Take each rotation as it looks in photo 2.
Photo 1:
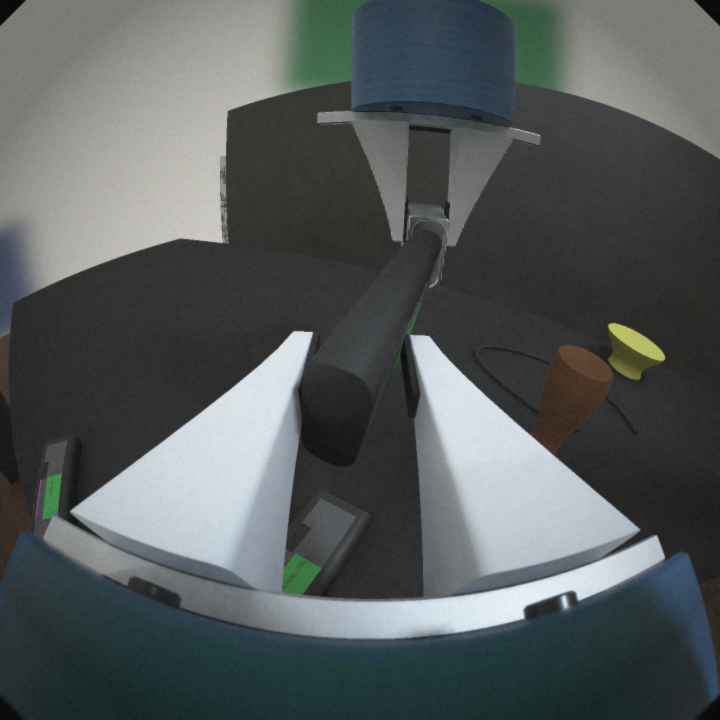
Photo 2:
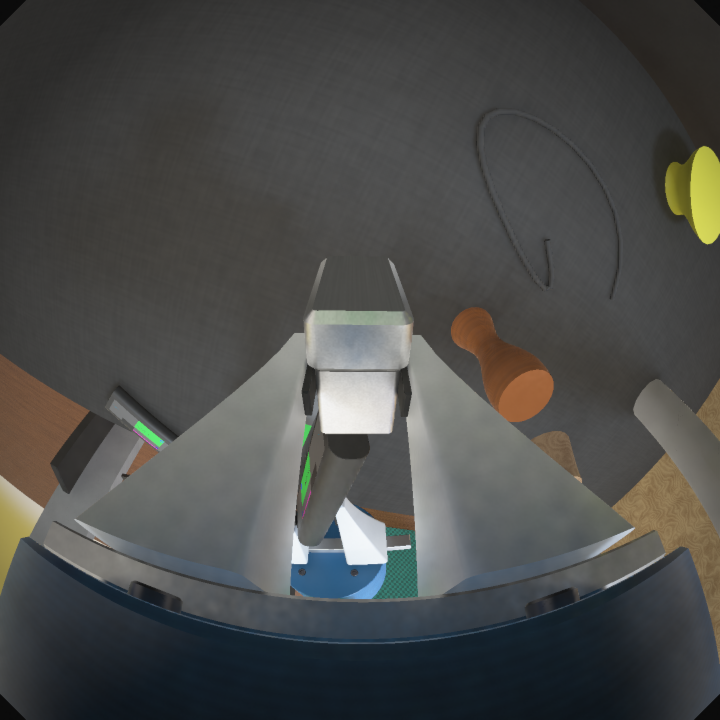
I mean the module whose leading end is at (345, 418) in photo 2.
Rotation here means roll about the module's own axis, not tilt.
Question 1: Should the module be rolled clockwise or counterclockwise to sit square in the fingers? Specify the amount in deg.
clockwise, 8°

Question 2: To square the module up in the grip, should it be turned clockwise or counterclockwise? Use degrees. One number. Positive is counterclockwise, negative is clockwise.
-8
